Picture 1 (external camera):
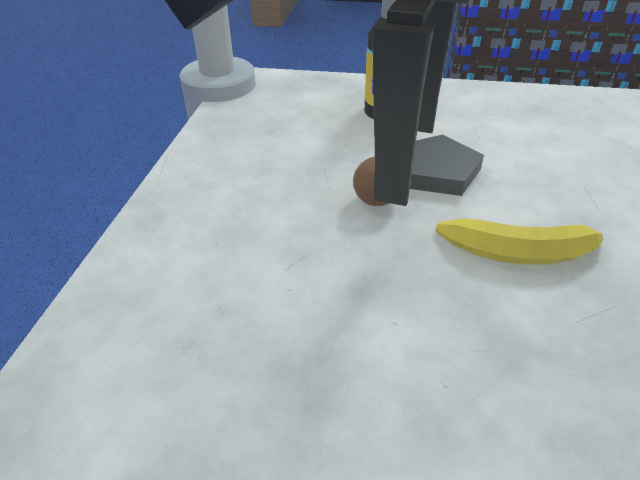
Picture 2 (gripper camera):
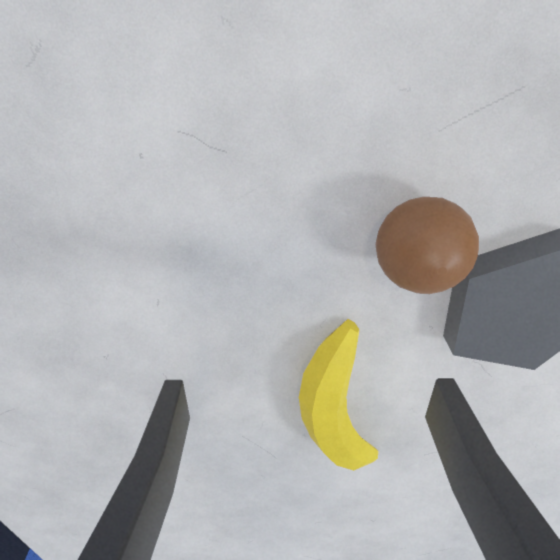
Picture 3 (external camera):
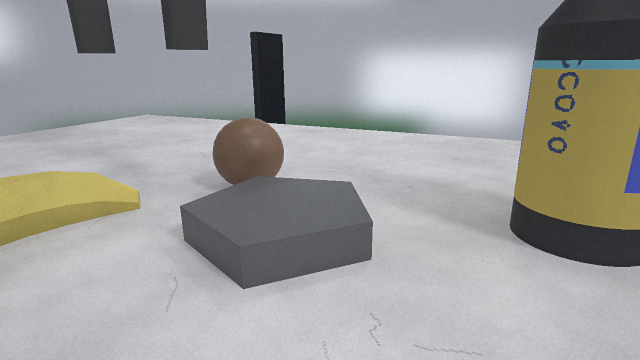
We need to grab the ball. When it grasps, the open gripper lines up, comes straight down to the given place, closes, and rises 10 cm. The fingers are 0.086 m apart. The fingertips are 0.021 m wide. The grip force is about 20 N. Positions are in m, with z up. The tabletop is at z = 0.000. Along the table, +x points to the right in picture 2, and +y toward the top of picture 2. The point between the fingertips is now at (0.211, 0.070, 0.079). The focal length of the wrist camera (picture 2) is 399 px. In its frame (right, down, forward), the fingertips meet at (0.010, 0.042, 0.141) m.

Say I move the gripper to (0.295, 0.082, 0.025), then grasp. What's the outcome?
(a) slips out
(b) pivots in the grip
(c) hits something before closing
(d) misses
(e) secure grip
c
